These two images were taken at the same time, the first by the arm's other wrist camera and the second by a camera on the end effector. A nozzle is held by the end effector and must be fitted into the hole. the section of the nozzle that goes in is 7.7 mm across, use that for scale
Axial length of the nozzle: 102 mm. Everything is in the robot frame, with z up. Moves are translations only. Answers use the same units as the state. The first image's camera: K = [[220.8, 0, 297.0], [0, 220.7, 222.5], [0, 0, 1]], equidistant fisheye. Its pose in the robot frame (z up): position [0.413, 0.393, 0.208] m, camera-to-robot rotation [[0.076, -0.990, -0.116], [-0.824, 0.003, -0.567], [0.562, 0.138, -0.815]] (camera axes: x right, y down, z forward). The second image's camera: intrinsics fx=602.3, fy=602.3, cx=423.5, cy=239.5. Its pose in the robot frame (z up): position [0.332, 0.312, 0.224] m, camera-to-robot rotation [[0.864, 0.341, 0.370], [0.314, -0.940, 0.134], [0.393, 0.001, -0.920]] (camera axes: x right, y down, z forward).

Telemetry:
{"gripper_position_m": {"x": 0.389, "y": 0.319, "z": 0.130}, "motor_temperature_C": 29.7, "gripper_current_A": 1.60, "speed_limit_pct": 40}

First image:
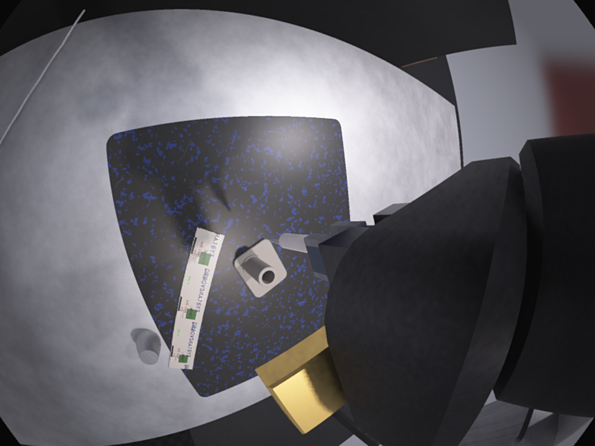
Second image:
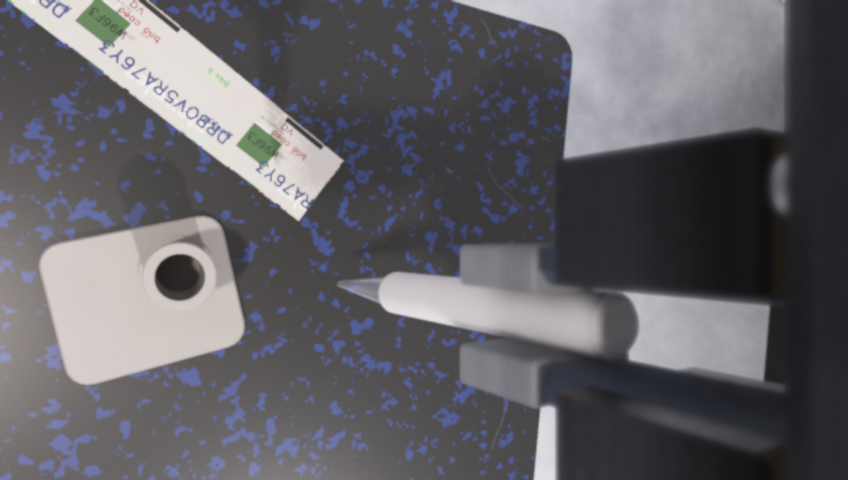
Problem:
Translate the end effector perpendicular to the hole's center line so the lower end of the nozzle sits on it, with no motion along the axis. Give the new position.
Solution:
{"x": 0.348, "y": 0.306, "z": 0.130}
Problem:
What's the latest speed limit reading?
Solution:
40%
